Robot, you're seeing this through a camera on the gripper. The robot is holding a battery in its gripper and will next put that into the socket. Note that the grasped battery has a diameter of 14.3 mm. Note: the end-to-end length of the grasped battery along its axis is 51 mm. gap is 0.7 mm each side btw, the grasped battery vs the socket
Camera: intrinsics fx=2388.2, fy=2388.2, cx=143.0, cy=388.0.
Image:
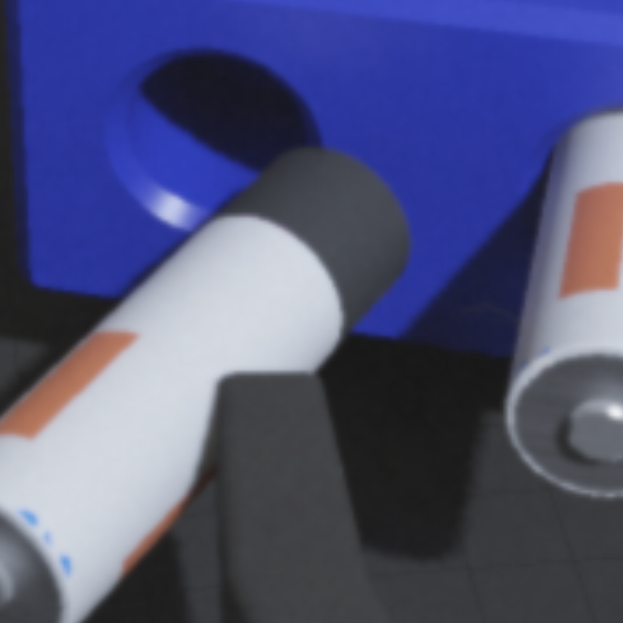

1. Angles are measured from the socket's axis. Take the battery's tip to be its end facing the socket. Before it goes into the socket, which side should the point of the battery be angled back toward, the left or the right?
It should be angled back toward the left.
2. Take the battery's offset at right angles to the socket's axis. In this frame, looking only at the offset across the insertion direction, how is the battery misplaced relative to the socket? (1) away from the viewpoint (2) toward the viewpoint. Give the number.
1
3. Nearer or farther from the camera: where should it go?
nearer
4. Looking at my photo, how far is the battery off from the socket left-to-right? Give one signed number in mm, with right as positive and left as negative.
+11.8 mm
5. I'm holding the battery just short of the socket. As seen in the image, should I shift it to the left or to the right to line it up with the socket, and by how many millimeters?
To the left, 11.8 mm
